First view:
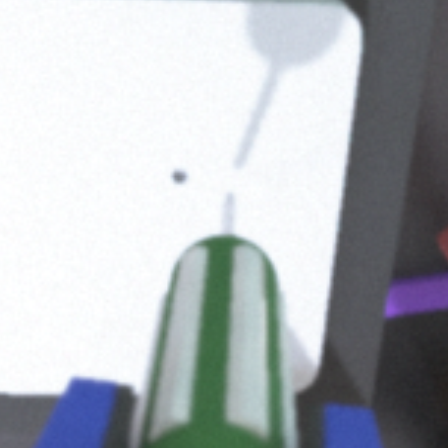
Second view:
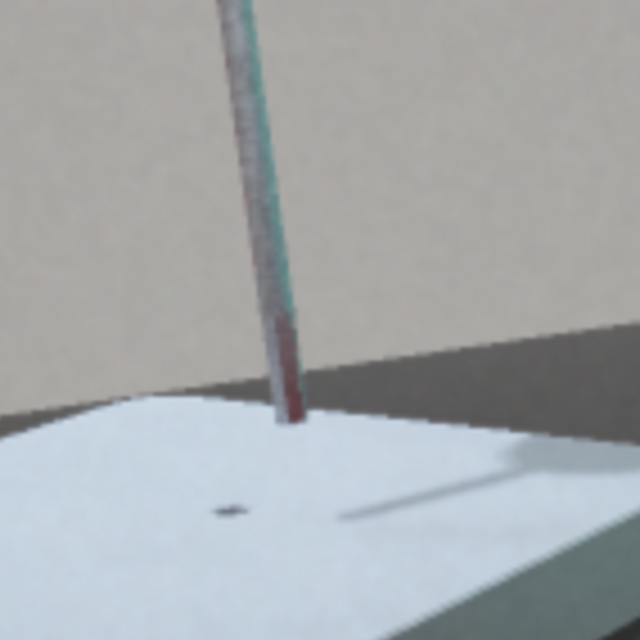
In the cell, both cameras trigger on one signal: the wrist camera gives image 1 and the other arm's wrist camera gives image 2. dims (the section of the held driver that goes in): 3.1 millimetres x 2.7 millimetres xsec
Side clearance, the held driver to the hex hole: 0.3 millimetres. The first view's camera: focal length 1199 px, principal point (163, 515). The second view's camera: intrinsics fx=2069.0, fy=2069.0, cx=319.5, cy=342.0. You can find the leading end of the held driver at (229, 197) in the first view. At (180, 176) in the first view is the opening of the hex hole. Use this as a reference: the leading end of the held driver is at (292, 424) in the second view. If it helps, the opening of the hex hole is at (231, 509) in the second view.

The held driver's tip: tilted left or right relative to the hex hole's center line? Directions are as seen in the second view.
right
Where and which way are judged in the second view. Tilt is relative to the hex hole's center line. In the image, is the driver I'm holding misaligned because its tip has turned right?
Yes
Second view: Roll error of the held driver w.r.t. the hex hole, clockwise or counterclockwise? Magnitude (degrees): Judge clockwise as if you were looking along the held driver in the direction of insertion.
Can't tell exactly from this view: somewhere between 24° clockwise and 24° counterclockwise. A closer look or another angle would help.
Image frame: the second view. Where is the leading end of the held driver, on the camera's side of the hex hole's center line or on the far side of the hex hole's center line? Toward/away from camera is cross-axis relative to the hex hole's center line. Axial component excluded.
camera's side
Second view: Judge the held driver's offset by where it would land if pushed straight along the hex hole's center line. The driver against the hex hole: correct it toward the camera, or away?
away
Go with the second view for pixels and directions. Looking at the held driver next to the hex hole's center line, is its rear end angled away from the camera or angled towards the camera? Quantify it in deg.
away, 9°
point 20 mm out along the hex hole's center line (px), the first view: (188, 211)
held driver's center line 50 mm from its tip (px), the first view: (224, 275)
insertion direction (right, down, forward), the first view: [-0.07, -0.57, 0.82]
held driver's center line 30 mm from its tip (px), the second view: (247, 93)
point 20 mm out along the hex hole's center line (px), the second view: (211, 301)
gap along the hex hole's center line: 9.4 mm
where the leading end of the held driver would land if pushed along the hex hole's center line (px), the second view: (301, 524)
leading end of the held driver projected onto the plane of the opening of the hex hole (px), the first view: (224, 182)
